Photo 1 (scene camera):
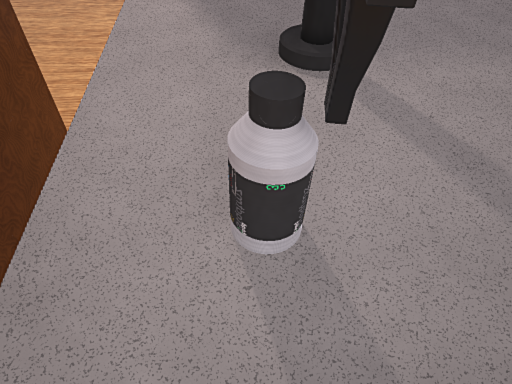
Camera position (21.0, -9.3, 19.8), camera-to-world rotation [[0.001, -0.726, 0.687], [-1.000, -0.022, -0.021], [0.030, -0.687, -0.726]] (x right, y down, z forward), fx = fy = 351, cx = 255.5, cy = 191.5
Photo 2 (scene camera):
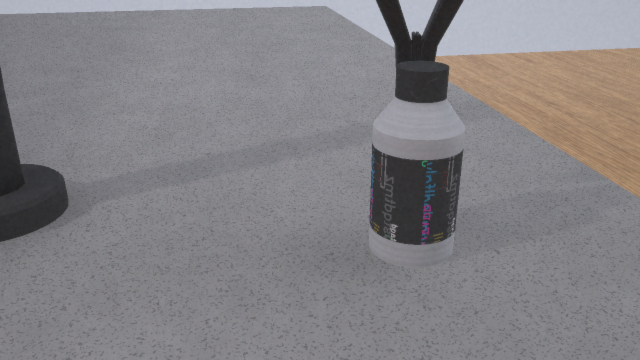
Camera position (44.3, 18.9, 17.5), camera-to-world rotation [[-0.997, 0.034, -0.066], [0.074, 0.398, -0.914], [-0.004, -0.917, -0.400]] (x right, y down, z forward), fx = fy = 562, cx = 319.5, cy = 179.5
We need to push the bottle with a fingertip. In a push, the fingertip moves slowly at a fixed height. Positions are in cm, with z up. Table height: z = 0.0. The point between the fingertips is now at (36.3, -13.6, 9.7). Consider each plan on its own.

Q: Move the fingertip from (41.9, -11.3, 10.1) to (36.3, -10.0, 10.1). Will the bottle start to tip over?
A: Yes

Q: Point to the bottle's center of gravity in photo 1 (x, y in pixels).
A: (269, 177)

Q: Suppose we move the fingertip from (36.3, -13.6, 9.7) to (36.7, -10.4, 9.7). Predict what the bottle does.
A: It starts to tip over.

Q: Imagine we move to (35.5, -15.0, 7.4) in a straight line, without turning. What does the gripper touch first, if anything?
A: Nothing

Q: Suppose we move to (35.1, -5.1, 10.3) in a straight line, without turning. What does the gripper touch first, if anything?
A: The bottle

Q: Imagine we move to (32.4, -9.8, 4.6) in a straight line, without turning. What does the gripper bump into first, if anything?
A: The bottle
